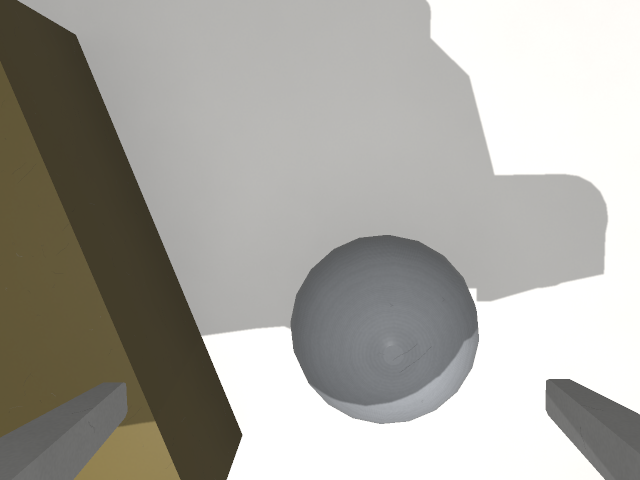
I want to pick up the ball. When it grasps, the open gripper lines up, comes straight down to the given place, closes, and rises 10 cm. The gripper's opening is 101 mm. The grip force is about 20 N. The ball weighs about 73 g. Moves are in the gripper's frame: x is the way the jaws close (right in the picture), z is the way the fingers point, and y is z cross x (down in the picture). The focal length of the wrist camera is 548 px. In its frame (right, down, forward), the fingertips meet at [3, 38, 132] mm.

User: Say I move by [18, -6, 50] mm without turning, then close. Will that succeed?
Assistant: Yes.

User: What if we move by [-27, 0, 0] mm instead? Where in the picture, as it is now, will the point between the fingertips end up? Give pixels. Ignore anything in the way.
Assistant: [222, 396]

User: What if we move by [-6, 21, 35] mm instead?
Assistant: [313, 419]
